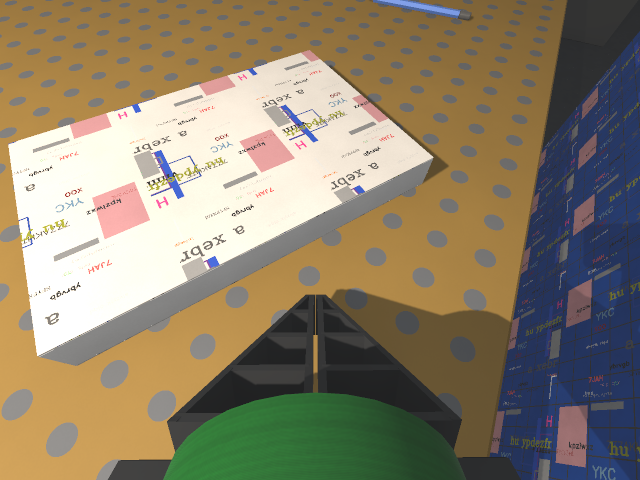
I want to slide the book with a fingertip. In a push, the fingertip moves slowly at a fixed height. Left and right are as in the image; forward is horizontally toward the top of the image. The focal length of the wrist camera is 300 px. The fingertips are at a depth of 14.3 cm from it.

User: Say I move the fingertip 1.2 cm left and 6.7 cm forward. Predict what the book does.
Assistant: It slides, and turns counterclockwise by about 10° (seen from above).

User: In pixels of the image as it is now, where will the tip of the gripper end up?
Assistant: [295, 194]

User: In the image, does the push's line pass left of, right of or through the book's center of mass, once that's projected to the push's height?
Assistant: Right of it

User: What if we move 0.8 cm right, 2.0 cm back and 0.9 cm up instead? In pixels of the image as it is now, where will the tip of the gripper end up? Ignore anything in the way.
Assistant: [334, 343]

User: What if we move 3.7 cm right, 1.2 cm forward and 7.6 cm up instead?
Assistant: [448, 170]

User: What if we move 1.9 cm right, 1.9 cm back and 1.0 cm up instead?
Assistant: [359, 339]

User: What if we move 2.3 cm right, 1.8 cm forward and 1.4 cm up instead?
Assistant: [364, 258]
